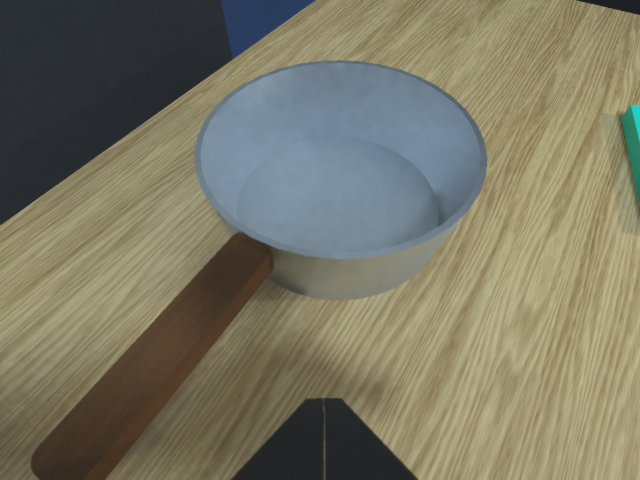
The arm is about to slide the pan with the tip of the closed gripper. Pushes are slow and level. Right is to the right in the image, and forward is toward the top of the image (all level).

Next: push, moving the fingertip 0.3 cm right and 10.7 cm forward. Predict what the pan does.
It slides along with almost no turn.
